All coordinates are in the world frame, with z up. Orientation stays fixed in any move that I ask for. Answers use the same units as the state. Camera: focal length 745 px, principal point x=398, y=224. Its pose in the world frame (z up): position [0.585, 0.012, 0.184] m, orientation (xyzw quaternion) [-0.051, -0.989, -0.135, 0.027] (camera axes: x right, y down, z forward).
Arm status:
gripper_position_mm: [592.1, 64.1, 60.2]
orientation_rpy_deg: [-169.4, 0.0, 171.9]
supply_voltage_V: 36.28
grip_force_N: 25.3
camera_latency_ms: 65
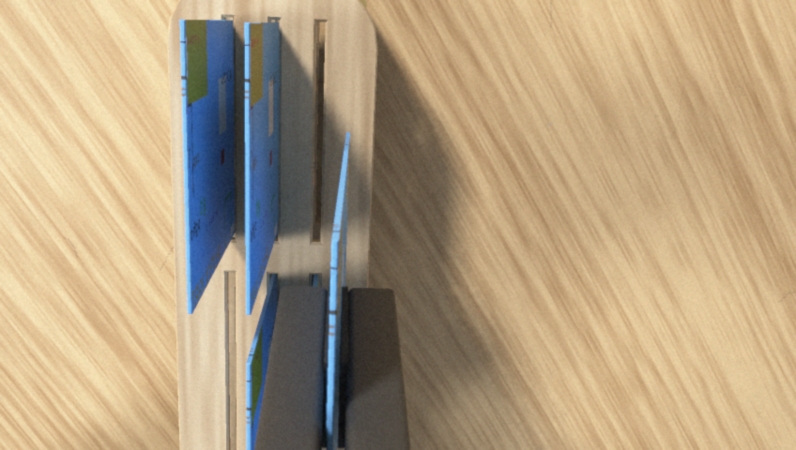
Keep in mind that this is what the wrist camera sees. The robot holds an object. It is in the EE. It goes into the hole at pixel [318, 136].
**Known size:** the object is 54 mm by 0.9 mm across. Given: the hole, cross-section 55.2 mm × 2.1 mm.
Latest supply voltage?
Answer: 36.28 V

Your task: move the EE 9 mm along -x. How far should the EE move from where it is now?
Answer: [-9.0, 0.0, 0.0]

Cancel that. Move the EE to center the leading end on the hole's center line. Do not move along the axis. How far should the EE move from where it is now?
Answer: [3.8, -24.9, 0.0]
